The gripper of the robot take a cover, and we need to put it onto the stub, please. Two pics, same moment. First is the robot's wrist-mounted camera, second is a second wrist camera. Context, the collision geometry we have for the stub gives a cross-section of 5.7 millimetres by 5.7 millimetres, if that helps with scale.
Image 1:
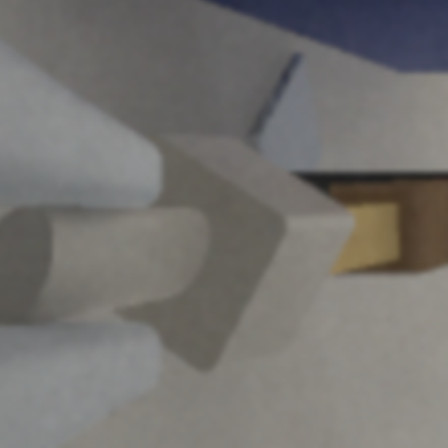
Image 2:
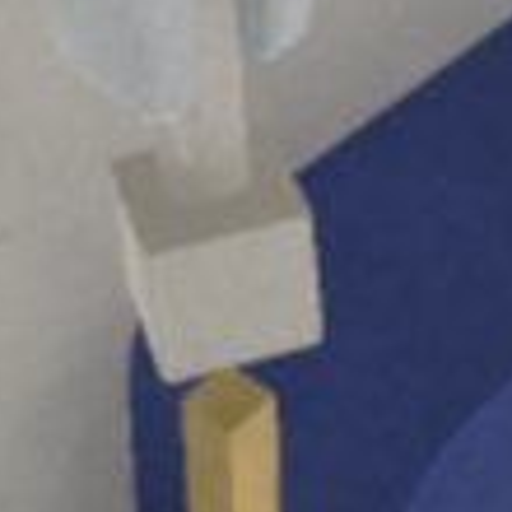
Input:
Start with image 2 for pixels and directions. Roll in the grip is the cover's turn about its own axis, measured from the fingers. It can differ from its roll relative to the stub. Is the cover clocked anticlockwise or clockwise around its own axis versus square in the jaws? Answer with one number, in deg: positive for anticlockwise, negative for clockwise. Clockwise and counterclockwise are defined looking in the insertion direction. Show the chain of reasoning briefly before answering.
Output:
Across its leading end, its midline runs from [145, 332] to [300, 291]
Square in the fingers, that would run from [167, 357] to [276, 269]
So it's rolled about 31° clockwise
So: -31
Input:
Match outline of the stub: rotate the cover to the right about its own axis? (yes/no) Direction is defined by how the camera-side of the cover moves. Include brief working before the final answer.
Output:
Across its leading end, its midline runs from [145, 332] to [300, 291]
Matched to the stub, that would run from [166, 357] to [277, 269]
So it's rolled about 31° to the left
So: yes
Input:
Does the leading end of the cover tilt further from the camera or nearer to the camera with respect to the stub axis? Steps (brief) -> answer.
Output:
If it were straight, the cover would be seen about 44° from end-on
It's seen about 49° from end-on
Its rear end leans 49 - 44 = 5° further from the camera, so its leading end points nearer to the camera
So: nearer
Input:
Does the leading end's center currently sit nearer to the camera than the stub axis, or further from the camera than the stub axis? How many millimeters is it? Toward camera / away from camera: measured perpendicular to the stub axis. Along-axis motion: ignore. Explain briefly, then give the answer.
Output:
Image 2: leading end at [223, 312], stub at [228, 397]
Image 1: leading end at [256, 245], stub at [298, 242]
Let g be the gap along the axis, d the offset away from image 2's camera, and s the offset to the right in image 2
s ≈ -0.1 mm
In image 2 it looks 7.0 mm out along the axis: 0.66 g + 0.75 d = 7.0
In image 1 it looks -0.3 mm across the axis (down is positive): -0.81 d - 0.59 s = -0.3
Solving: g = 10.1 mm, d = 0.4 mm
So: further, 0.4 mm
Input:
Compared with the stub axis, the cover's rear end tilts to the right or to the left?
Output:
left
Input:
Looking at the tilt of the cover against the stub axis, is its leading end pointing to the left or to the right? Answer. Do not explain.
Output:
right
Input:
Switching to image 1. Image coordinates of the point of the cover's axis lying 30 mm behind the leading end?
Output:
[53, 265]
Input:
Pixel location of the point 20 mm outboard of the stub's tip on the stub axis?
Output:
[217, 255]
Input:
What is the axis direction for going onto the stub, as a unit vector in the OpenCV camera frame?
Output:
[0.22, -0.08, 0.97]
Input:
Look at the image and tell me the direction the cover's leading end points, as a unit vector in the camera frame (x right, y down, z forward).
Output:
[0.32, -0.07, 0.95]
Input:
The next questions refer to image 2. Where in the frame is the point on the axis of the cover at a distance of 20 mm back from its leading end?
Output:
[197, 118]
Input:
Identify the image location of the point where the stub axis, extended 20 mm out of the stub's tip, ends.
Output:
[220, 229]
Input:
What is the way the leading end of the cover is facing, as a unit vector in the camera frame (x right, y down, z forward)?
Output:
[0.12, 0.86, 0.49]
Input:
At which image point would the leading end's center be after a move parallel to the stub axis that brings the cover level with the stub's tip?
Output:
[227, 393]
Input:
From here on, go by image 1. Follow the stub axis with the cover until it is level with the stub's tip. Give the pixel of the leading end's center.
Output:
[293, 239]
